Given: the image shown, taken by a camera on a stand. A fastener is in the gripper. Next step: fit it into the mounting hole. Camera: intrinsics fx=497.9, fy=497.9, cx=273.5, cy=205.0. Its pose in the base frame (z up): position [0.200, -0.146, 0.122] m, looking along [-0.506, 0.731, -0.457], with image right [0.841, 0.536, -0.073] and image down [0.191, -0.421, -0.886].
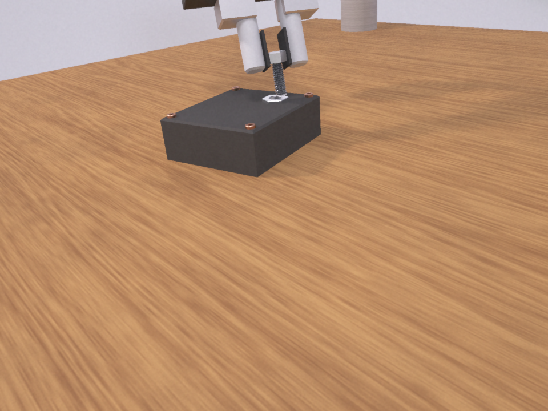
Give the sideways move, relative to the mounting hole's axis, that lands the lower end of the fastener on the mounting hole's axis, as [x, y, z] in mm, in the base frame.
[-4.8, -0.7, 0.0]
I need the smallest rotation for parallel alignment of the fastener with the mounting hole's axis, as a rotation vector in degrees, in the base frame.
[4, 8, 0]
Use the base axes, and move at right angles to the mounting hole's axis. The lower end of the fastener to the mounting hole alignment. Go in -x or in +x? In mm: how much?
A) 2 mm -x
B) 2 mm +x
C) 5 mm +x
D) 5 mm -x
D
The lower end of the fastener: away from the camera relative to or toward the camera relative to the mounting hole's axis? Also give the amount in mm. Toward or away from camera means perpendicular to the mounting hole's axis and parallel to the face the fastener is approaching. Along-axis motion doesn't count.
Unclear from this view: somewhere between 7 mm toward and 4 mm away. A closer look or another angle would help.
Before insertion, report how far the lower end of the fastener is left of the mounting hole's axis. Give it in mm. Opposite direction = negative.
-4
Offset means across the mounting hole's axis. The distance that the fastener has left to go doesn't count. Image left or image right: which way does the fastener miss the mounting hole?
Image right
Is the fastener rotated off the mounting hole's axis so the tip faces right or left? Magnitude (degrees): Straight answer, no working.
Right, 5°
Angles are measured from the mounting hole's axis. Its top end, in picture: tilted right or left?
left
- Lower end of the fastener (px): (281, 95)
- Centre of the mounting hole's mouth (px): (275, 97)
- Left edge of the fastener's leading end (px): (275, 96)
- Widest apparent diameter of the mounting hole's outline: 12 px
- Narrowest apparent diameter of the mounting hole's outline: 3 px
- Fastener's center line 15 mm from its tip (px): (278, 72)
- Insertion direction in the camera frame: [0.07, 0.89, 0.46]
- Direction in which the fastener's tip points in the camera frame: [0.16, 0.93, 0.33]
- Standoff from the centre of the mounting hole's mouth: 2 mm
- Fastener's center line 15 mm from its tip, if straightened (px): (280, 72)
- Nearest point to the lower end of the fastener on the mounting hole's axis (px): (275, 94)
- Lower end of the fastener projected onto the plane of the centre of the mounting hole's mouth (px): (281, 97)
